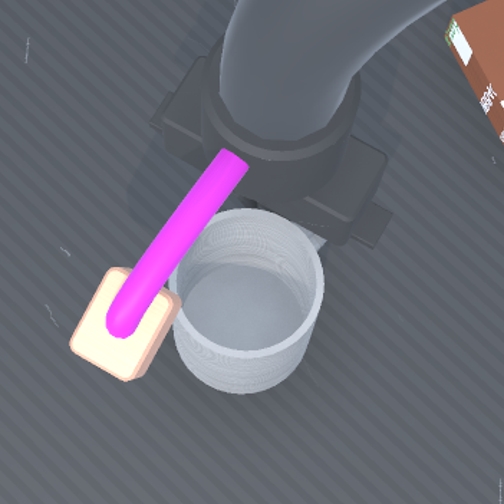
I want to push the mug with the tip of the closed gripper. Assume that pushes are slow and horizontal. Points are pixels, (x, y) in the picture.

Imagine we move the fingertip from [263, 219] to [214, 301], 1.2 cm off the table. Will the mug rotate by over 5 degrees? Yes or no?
Yes
